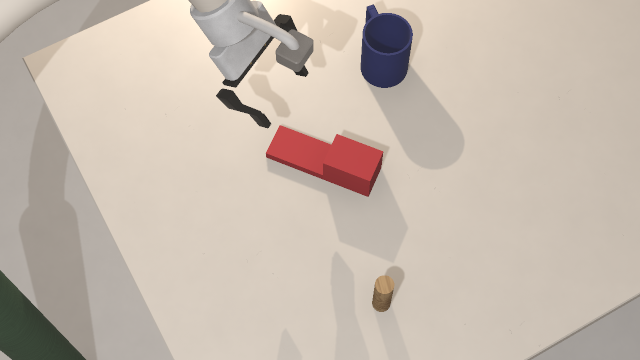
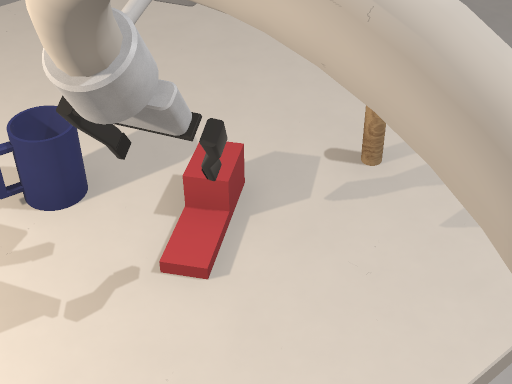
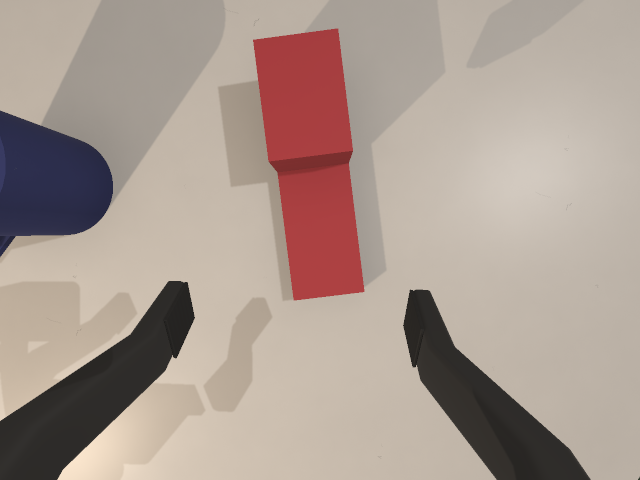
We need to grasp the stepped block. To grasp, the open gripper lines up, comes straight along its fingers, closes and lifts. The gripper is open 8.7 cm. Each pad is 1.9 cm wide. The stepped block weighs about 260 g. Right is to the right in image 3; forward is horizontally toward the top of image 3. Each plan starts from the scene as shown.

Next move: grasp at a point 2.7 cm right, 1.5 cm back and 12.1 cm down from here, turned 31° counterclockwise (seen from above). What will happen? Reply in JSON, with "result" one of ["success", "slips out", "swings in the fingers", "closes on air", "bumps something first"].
{"result": "slips out"}

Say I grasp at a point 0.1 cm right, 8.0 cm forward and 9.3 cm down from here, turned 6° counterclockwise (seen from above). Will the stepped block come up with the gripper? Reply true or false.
true

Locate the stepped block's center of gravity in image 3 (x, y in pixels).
(309, 143)

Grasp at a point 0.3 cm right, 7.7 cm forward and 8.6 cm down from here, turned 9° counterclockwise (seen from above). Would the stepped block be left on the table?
No.

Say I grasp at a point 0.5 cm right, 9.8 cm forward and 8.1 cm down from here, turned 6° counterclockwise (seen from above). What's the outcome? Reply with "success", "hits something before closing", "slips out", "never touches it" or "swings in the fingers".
success

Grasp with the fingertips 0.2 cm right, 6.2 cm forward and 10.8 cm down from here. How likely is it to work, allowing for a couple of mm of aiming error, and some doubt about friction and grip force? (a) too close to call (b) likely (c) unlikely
c

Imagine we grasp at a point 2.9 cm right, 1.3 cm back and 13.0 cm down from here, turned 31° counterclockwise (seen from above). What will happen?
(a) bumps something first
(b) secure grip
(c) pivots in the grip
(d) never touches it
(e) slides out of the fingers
a

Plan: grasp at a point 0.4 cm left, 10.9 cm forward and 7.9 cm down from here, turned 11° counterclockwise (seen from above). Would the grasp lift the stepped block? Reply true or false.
true

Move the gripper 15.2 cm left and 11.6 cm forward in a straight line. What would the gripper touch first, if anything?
Nothing

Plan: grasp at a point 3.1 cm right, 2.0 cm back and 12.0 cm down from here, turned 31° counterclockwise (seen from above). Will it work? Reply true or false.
false
